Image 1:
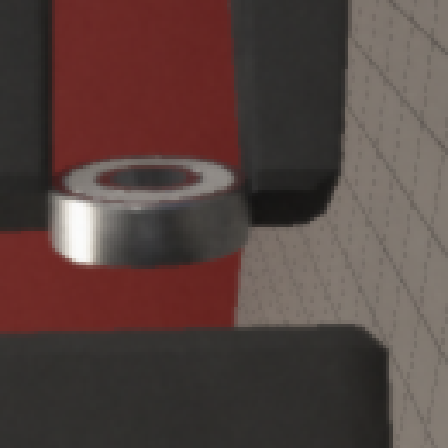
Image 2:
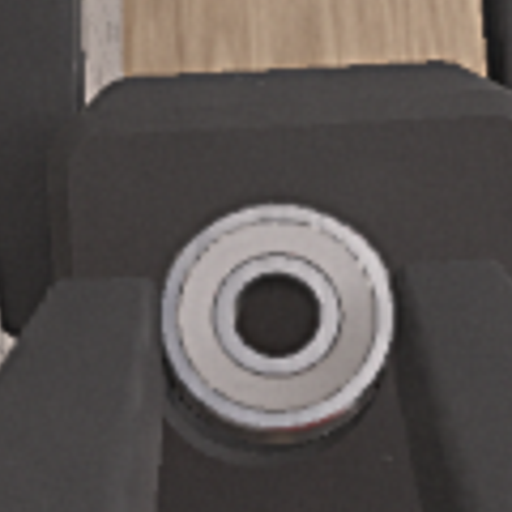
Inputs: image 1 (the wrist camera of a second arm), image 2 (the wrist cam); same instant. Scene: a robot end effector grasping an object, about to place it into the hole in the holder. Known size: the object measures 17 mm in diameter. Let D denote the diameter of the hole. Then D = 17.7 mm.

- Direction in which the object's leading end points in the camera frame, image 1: [0.02, 0.94, 0.33]
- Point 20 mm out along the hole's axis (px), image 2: (267, 423)
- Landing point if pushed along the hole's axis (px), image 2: (274, 304)

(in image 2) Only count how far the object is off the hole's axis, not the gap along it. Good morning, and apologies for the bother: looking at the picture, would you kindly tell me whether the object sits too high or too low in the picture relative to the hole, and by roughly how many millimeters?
Too high, by 4.0 mm

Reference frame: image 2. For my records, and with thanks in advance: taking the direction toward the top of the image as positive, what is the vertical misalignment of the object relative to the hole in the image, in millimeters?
+4.0 mm
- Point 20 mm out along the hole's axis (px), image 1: (157, 130)

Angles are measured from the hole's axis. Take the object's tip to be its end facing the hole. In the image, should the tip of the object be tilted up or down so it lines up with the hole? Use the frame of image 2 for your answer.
up
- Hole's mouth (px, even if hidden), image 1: (163, 352)
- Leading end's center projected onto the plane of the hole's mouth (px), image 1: (153, 348)
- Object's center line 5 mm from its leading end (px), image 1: (148, 179)
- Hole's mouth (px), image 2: (264, 352)

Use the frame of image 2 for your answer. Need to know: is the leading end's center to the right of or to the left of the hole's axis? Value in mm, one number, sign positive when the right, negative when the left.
0.8
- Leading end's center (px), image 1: (149, 236)
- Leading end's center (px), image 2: (276, 332)

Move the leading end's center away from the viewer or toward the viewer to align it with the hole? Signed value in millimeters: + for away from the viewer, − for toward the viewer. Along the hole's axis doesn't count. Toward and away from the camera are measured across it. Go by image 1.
4.0
